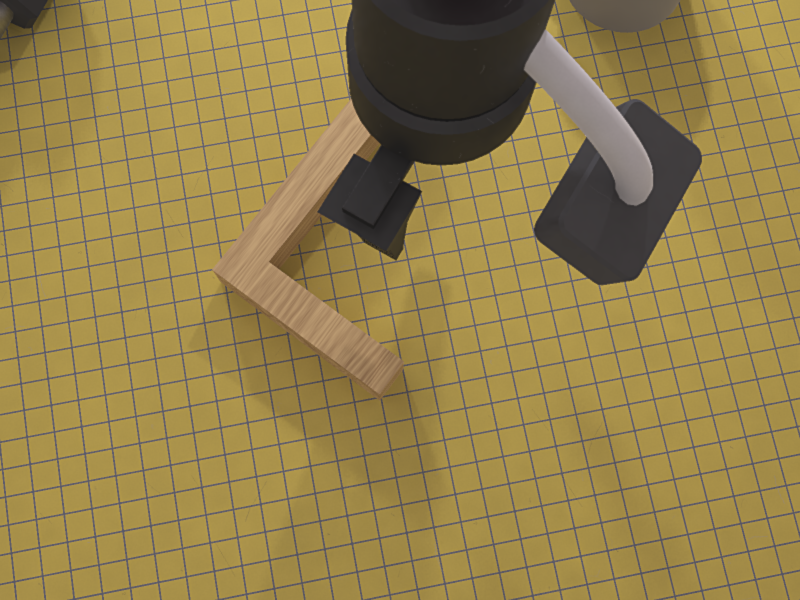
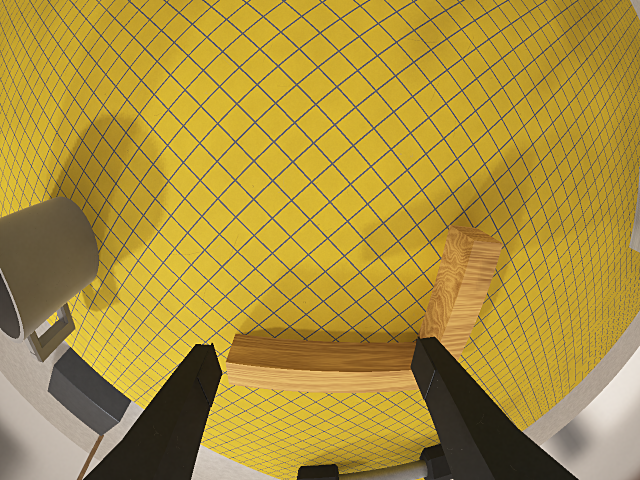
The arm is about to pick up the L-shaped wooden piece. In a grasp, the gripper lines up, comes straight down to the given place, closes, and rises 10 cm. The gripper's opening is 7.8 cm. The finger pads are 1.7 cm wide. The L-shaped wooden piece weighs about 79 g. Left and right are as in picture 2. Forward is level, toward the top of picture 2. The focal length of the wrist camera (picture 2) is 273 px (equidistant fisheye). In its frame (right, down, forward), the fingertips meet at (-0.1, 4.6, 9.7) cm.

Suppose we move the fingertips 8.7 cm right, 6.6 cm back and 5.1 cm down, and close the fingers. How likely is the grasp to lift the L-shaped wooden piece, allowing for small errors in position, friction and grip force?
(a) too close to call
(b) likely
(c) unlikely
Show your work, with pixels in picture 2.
Open fingertips: (385, 372) and (479, 356)
Their height above the table: 1.2 cm
Way in: a finger hits the L-shaped wooden piece at (388, 391).
Answer: c
